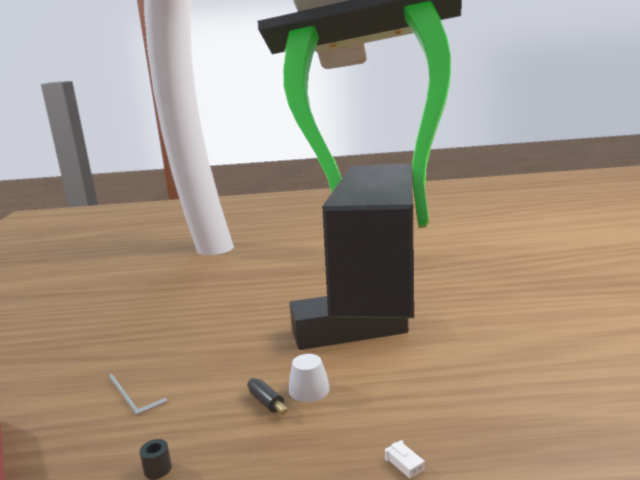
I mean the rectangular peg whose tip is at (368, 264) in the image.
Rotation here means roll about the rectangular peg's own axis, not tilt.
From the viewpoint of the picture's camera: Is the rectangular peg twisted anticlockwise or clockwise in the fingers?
clockwise
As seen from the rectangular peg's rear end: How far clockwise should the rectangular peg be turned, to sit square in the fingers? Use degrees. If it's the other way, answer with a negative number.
7.2
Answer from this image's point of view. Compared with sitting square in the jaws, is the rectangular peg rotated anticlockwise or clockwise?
clockwise
